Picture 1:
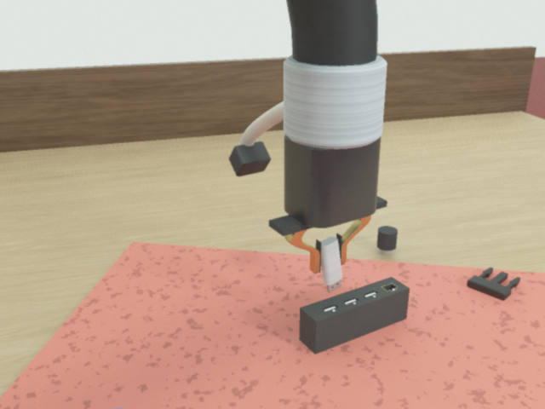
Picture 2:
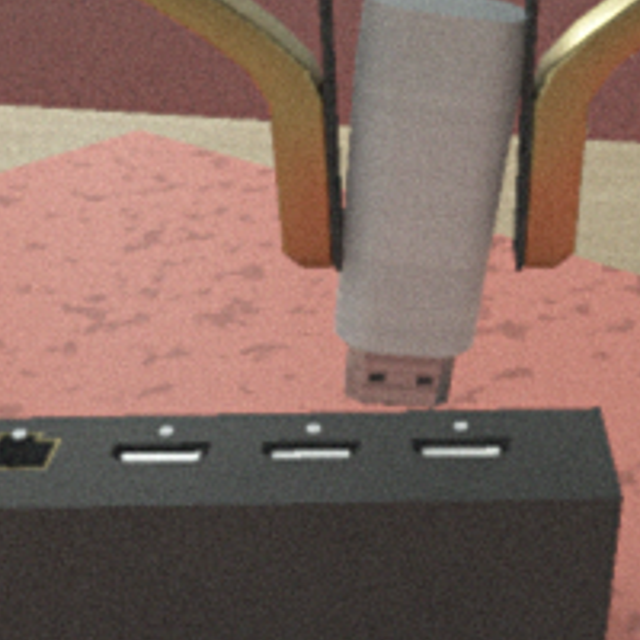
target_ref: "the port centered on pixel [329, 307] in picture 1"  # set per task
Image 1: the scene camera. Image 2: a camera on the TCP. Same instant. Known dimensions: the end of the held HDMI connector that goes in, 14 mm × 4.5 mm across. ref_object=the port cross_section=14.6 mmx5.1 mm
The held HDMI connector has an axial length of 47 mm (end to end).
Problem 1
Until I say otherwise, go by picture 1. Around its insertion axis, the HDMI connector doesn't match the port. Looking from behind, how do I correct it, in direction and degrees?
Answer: Clockwise by 5°
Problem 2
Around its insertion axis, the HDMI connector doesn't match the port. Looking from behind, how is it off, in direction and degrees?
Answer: Counter-clockwise by 5°
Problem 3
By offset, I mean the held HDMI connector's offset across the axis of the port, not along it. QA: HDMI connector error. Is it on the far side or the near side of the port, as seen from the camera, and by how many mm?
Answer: Far side, 11 mm
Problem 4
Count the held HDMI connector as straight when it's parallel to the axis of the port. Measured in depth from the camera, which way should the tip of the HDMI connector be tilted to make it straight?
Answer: Toward the camera
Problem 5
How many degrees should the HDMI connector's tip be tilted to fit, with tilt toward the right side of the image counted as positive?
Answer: -8°
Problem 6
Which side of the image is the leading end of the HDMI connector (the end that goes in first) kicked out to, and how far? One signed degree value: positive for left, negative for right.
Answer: -8°
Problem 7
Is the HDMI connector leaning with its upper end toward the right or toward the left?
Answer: Its upper end is leaning toward the left.
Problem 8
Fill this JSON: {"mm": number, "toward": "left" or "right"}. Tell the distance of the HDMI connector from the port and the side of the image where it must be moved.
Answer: {"mm": 3, "toward": "left"}
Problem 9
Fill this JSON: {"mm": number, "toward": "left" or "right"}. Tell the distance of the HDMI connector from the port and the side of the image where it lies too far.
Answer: {"mm": 3, "toward": "right"}
